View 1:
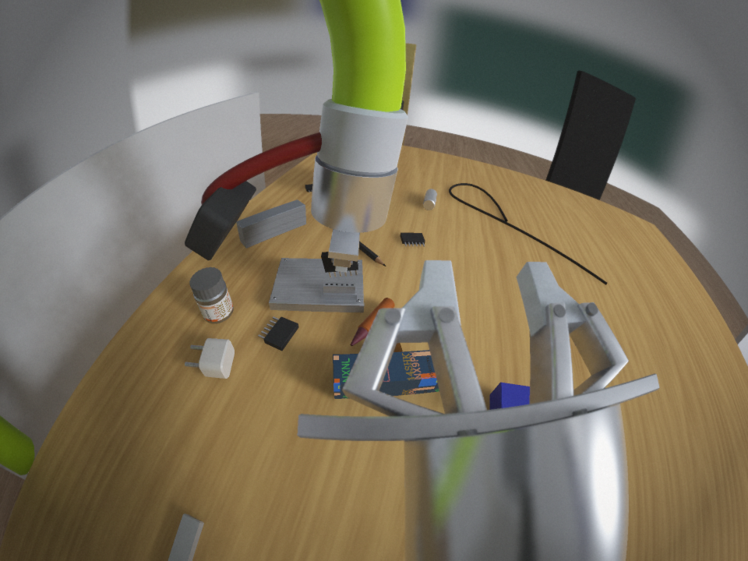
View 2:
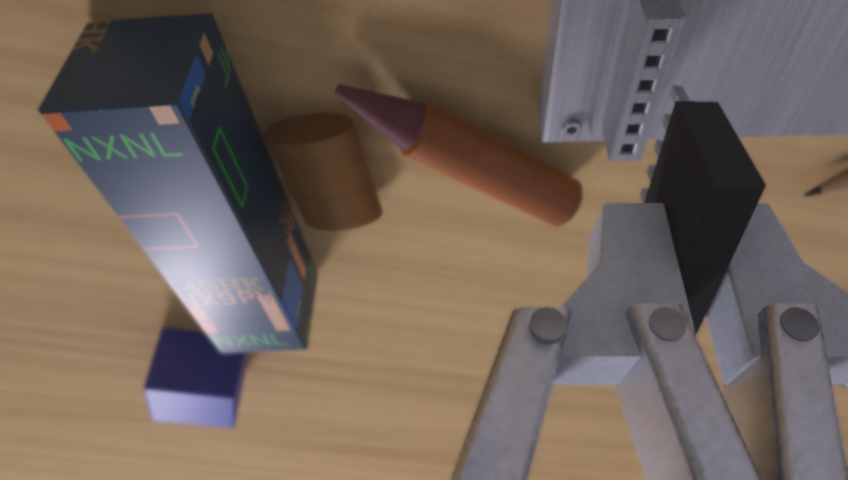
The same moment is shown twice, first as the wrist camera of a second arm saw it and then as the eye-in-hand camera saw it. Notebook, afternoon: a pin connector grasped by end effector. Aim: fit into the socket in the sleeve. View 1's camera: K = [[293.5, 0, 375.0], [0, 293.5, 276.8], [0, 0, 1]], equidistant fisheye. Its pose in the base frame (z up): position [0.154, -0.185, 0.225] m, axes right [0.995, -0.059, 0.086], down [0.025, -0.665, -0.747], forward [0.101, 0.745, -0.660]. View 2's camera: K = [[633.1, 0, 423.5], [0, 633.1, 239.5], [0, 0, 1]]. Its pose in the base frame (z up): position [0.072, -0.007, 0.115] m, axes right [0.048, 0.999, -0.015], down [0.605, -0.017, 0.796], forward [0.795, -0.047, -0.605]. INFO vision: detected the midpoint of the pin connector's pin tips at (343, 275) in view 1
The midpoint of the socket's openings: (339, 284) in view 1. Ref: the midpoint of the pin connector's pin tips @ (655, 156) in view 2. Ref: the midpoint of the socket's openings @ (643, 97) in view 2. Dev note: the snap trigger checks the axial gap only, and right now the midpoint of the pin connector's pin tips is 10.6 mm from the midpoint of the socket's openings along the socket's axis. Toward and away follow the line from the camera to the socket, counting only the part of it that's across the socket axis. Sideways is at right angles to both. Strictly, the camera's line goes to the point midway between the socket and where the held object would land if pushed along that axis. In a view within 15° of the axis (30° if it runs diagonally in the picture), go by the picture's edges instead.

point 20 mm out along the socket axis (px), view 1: (339, 268)
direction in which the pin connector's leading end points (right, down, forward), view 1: [0.09, 0.73, 0.68]
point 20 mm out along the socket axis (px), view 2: (667, 181)
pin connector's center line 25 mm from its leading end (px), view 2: (695, 257)
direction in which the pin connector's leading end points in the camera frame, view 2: [0.04, -0.67, 0.74]
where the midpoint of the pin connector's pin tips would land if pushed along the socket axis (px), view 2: (643, 114)
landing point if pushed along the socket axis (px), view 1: (343, 283)
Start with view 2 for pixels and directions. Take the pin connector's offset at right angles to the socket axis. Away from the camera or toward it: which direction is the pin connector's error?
Away from the camera.
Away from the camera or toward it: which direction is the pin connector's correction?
Toward the camera.
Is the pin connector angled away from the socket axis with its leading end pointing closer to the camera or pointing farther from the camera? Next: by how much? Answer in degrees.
farther, 10°
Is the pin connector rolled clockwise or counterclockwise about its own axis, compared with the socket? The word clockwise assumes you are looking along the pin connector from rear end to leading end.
clockwise
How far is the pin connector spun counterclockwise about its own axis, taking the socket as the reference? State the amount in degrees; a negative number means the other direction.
-3
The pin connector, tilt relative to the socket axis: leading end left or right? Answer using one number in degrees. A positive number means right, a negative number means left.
-3
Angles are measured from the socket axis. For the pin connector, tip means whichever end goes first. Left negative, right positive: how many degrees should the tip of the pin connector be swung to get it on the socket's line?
3°
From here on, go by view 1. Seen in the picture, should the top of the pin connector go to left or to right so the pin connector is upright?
right
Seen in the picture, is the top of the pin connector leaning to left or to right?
left
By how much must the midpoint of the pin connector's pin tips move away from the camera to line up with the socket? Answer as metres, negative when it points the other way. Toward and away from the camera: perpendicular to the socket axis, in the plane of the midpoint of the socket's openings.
-0.001
